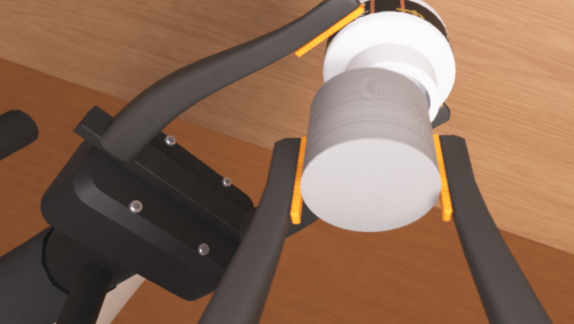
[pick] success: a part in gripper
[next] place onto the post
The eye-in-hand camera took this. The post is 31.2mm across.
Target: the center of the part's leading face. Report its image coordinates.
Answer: [369, 114]

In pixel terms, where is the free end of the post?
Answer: [390, 105]

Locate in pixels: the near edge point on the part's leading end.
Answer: [368, 66]

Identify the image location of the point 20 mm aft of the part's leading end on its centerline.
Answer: [370, 161]

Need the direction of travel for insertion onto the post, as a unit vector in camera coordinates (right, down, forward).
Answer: [0.01, -0.60, 0.80]

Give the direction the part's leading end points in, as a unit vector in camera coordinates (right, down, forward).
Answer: [-0.02, -0.63, 0.78]

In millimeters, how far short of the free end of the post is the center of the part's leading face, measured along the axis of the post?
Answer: 2.4 mm

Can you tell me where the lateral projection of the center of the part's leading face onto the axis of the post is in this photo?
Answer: [390, 109]

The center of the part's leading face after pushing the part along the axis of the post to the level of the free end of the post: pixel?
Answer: [369, 110]

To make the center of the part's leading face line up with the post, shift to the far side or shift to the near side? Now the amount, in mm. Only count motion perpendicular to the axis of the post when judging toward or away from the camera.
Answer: 1.9 mm to the near side

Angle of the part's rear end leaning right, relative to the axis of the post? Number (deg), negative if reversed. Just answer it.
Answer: 1

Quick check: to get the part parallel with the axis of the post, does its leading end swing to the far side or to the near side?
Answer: far side

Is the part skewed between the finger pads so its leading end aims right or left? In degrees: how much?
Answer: 0 degrees

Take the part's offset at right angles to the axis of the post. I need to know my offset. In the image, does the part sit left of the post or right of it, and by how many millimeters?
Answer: Left of it, 6.5 mm

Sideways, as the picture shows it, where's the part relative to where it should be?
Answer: Too far left
